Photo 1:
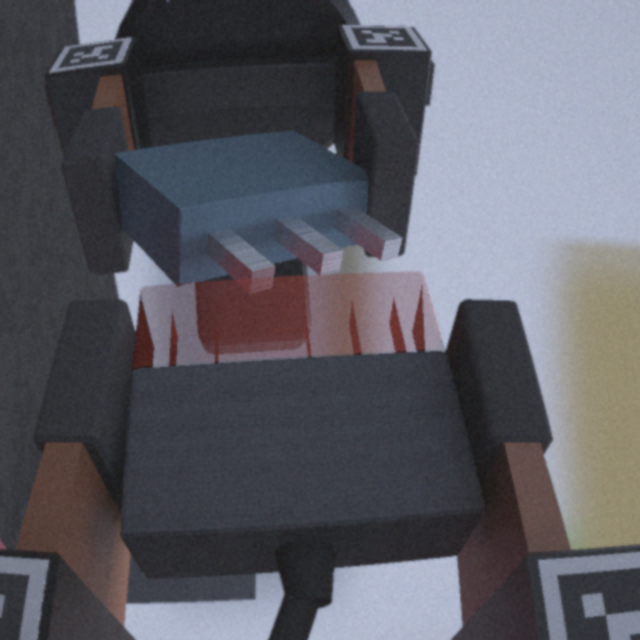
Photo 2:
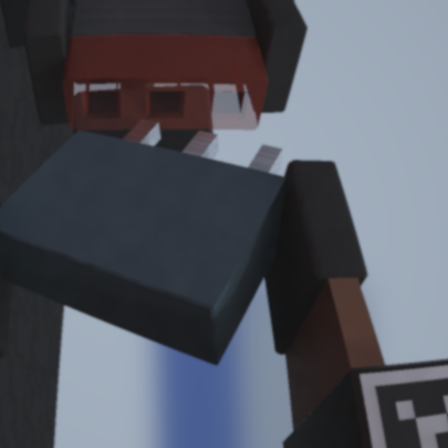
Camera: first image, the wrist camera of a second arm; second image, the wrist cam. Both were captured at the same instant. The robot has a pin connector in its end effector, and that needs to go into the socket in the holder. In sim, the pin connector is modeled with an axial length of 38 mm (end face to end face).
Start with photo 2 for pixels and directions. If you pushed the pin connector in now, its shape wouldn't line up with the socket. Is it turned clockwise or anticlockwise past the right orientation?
It's turned anticlockwise past it.
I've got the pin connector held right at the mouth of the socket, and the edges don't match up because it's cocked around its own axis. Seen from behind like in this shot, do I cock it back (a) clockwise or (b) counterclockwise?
a
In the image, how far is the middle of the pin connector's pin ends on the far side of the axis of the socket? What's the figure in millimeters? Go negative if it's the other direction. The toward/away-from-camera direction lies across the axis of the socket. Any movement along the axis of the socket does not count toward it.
+1.6
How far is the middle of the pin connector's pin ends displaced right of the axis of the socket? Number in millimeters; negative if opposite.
+7.5
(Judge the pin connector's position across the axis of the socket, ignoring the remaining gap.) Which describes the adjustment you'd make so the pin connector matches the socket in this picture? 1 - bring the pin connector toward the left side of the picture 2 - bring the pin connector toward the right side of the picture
1
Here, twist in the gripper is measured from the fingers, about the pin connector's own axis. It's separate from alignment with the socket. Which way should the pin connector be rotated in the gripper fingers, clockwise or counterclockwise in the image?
Clockwise
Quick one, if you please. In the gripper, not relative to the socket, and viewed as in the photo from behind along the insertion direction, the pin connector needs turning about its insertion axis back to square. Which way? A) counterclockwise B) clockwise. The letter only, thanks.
B
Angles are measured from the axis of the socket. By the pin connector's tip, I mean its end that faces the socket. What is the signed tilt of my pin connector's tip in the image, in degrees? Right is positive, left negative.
29°
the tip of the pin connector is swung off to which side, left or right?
right
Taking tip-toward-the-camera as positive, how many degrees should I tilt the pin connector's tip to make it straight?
13 degrees
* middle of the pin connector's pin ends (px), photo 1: (331, 263)
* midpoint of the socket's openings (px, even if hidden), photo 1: (283, 311)
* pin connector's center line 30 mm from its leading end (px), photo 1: (228, 186)
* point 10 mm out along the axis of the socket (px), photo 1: (278, 262)
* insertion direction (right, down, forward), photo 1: [0.08, 0.82, -0.57]
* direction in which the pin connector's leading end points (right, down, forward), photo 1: [0.57, 0.59, -0.57]
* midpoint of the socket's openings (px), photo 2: (165, 104)
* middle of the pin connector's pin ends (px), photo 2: (209, 140)
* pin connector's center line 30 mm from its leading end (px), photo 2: (122, 254)
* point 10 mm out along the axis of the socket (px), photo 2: (167, 144)
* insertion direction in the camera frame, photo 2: [-0.03, -0.85, 0.52]
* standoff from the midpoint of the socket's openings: 8.6 mm
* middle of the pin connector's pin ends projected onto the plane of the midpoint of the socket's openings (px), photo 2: (205, 107)
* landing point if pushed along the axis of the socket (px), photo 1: (338, 305)
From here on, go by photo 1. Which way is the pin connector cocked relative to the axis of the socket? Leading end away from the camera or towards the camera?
towards
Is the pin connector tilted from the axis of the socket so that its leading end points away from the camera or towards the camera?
towards
